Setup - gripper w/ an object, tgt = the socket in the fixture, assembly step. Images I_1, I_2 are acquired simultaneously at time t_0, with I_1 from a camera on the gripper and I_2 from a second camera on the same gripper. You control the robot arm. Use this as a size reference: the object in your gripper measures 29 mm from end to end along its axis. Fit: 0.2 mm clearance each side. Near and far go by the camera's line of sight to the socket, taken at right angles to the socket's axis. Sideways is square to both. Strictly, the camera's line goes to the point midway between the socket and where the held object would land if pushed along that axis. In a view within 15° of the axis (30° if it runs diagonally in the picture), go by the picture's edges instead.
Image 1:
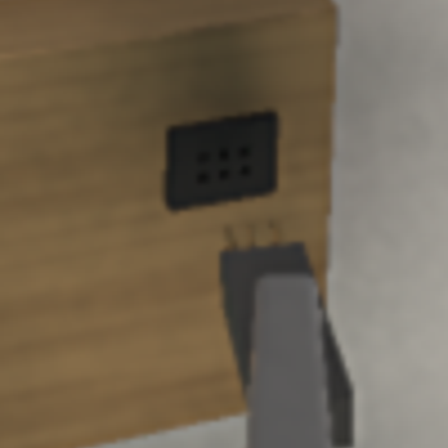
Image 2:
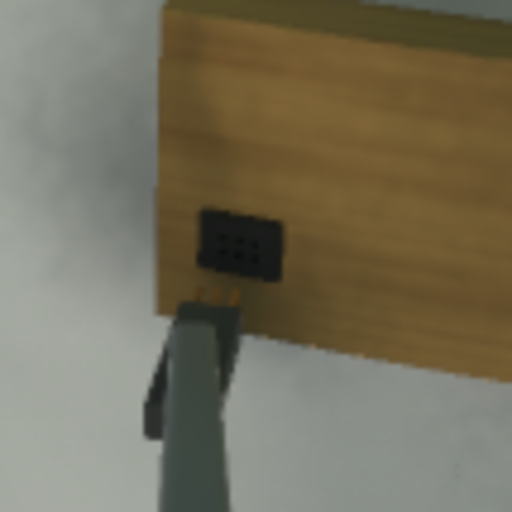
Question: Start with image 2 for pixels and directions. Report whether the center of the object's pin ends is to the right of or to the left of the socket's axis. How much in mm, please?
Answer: 1 mm right
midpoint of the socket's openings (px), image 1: x=224, y=165
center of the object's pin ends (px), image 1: x=252, y=237
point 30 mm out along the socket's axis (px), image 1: x=314, y=335
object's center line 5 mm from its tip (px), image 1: x=260, y=266
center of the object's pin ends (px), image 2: x=218, y=297
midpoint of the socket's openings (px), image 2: x=238, y=248
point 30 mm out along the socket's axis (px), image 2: x=172, y=363
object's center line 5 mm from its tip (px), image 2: x=212, y=317
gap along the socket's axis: 13 mm
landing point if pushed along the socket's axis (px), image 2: x=245, y=249
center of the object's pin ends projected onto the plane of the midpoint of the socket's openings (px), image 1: x=215, y=167
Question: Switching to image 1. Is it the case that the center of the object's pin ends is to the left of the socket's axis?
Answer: yes
